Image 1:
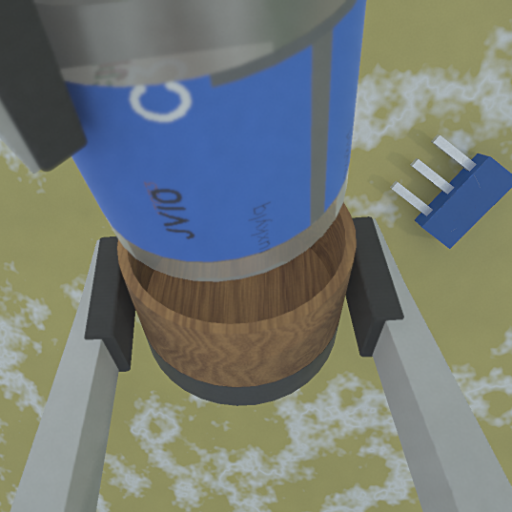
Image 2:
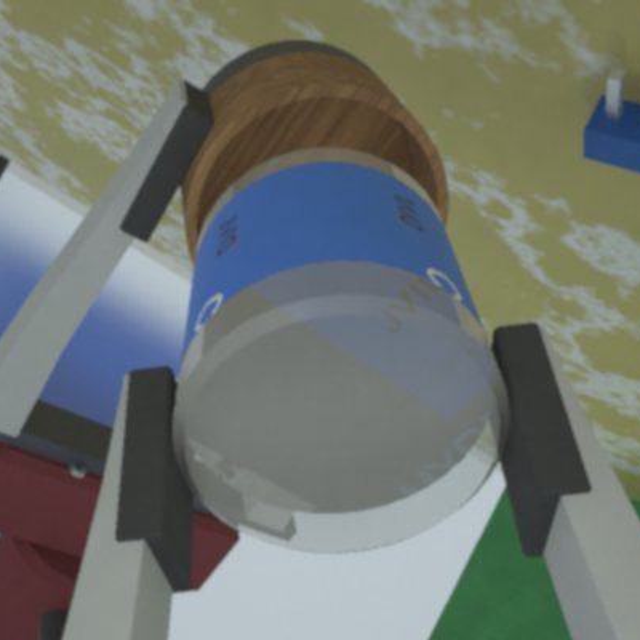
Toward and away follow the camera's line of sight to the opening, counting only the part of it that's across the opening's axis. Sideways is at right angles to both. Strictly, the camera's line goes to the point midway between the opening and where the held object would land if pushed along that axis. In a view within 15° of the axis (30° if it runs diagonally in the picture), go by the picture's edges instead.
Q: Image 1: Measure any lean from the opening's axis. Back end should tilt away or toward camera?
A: away
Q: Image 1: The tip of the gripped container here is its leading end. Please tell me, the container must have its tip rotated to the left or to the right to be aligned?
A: To the left.
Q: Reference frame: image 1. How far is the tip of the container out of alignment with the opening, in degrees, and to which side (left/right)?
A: 5 degrees, right
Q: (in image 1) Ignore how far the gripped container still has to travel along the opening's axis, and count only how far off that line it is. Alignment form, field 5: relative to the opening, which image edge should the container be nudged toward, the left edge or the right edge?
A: Right edge
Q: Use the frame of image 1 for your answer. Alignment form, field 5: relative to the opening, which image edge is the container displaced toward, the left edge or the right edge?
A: Left edge
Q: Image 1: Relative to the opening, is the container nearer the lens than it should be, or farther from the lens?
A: Nearer
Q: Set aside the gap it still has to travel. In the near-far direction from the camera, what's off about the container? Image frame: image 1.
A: It's too near the camera.
